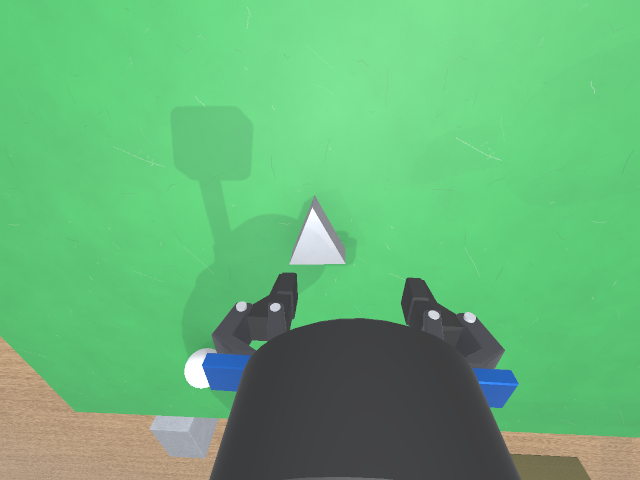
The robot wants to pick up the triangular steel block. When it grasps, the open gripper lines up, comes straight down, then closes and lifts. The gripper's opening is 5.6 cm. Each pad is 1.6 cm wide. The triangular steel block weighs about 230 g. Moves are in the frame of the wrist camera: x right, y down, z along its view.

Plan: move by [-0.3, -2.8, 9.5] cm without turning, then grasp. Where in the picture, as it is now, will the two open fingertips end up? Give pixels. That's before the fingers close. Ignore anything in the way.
[302, 236] and [366, 238]

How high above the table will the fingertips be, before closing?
0.2 cm

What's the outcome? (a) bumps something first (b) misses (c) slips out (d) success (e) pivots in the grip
a

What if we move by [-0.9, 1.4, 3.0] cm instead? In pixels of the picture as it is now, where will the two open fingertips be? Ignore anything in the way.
[287, 299] and [375, 304]

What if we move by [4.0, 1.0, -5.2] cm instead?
[399, 339] and [564, 348]
